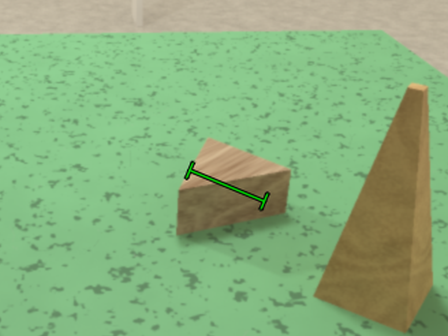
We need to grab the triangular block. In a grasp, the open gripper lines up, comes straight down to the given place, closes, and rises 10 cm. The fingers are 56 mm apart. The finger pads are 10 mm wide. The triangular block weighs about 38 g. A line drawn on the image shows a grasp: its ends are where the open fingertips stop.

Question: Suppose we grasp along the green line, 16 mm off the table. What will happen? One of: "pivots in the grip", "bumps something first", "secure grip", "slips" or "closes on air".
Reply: secure grip
